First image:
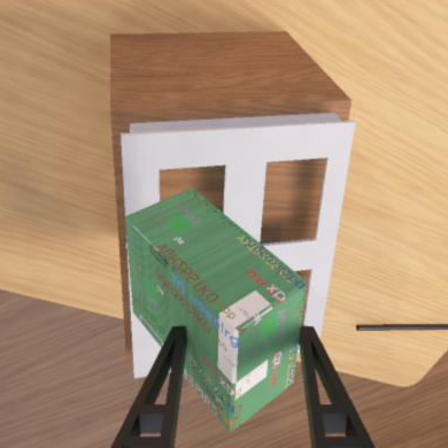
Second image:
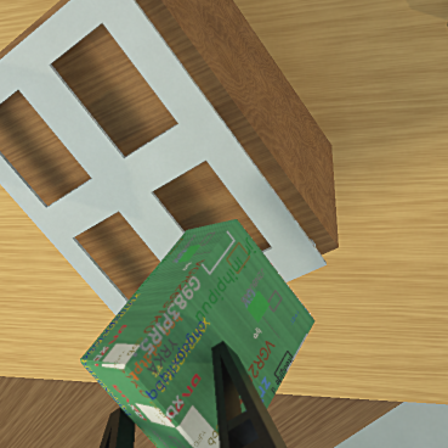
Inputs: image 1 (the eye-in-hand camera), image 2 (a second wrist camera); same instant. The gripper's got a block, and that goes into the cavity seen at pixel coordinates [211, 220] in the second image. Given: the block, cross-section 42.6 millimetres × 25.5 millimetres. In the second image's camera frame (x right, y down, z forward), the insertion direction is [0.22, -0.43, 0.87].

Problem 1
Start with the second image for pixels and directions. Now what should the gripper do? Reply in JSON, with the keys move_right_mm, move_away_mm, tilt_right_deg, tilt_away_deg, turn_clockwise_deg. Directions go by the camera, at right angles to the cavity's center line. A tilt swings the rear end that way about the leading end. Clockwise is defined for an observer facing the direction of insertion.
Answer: {"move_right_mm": -17.1, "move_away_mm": 4.8, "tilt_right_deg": 20, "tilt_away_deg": -20, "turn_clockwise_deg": 2}
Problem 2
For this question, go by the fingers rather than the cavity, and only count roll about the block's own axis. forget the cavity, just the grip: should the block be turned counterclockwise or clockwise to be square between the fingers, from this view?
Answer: counterclockwise
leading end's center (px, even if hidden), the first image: [160, 249]
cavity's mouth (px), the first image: [192, 212]
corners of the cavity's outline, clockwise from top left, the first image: [158, 169], [226, 164], [222, 250], [160, 257]
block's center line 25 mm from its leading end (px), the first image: [203, 293]
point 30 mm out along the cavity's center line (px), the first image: [203, 262]
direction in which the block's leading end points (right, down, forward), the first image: [-0.64, -0.39, 0.66]
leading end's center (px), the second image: [249, 272]
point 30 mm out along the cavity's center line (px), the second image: [197, 268]
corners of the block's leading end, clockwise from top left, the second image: [190, 230], [237, 219], [312, 317], [260, 317]
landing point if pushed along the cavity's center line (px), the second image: [258, 220]
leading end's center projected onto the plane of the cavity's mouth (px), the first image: [154, 197]
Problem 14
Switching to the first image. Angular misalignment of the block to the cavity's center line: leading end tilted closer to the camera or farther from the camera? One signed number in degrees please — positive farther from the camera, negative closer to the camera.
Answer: -5
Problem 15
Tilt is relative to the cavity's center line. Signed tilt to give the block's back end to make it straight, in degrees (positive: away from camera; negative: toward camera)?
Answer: -5°
